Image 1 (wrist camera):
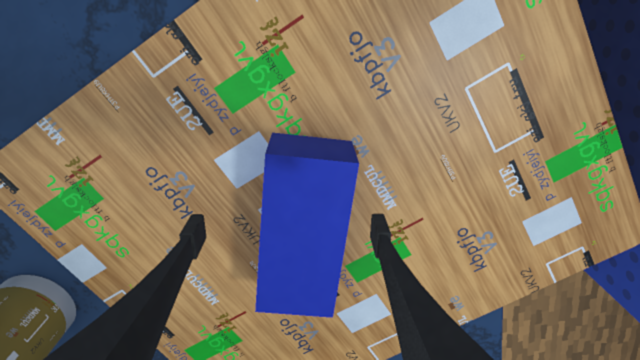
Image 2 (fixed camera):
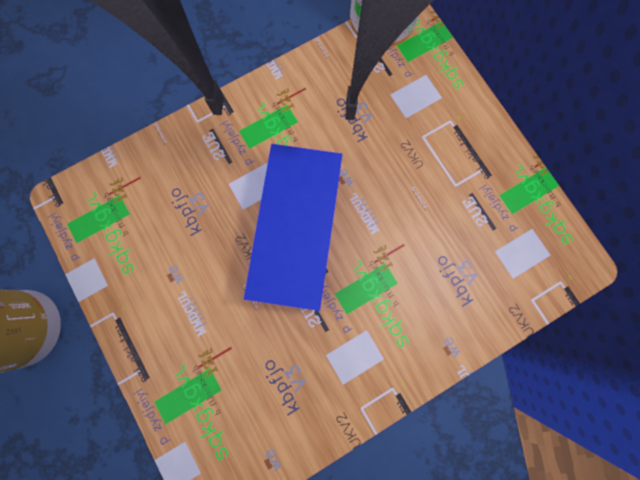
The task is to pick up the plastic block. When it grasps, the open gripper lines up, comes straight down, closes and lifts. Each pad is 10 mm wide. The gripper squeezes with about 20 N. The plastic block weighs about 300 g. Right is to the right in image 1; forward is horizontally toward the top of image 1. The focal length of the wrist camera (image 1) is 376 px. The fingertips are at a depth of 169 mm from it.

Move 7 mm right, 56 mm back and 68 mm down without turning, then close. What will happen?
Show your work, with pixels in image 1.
Open fingertips: [251, 246] and [361, 246]
Their height above the table: 49 mm
Way in: clear.
Between the pads: nothing. They close 4 mm short of it.
Answer: The fingers miss it, and close on air.

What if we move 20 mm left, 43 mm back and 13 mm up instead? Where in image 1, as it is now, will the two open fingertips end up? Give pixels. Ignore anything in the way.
[165, 321] and [325, 320]

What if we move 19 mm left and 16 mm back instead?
[168, 256] and [327, 256]

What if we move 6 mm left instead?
[192, 226] and [357, 225]
